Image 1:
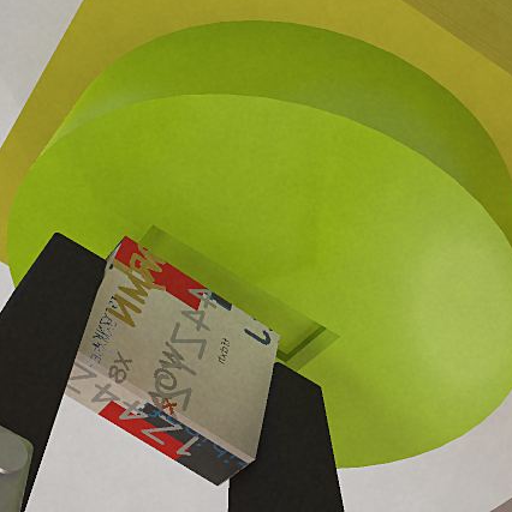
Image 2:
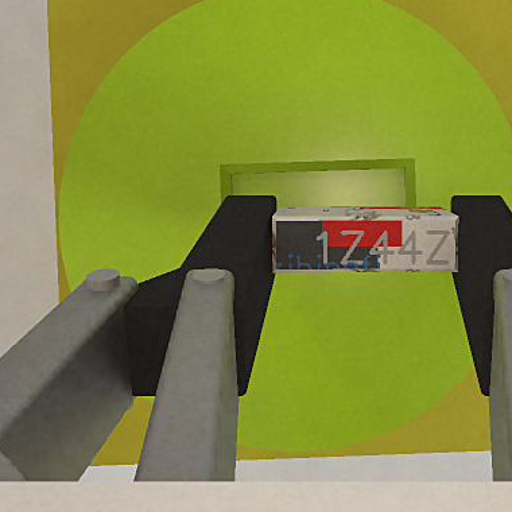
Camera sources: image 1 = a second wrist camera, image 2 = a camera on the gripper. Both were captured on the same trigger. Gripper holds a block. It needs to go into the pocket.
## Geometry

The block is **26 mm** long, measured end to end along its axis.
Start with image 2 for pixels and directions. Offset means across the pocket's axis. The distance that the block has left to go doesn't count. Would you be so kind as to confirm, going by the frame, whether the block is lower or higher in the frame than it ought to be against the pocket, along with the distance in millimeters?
Lower, 5.4 mm
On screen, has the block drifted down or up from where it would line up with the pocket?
Down
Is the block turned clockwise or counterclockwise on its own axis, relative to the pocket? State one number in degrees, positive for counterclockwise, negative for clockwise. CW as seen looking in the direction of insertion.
-2
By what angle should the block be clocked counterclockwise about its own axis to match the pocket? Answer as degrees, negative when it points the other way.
2
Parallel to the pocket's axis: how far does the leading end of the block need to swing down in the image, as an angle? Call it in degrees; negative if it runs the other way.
3
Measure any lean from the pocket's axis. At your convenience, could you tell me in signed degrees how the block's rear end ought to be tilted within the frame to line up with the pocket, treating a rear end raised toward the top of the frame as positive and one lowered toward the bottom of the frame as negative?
+3°
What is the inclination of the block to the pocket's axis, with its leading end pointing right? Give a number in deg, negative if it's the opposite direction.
-1
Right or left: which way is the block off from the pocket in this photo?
It's off to the right.
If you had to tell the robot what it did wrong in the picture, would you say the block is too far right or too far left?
I'd say it's too far right.
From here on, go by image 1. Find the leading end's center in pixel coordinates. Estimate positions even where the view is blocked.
(190, 298)
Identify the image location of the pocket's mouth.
(223, 306)
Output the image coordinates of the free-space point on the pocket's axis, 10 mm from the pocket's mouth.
(211, 349)
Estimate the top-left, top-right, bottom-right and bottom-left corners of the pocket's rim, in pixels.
(157, 236), (326, 336), (284, 370), (123, 277)
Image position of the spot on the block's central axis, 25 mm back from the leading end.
(148, 417)
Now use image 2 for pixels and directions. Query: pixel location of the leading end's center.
(360, 231)
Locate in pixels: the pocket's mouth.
(318, 205)
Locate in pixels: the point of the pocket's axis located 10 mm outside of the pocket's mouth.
(317, 205)
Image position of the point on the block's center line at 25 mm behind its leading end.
(365, 244)
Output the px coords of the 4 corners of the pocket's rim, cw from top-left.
(229, 173), (405, 167), (408, 236), (231, 242)
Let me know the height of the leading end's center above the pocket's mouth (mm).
7.1 mm
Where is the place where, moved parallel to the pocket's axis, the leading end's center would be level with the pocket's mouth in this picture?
(359, 229)
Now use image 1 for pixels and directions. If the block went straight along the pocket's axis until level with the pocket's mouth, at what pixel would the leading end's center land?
(200, 269)
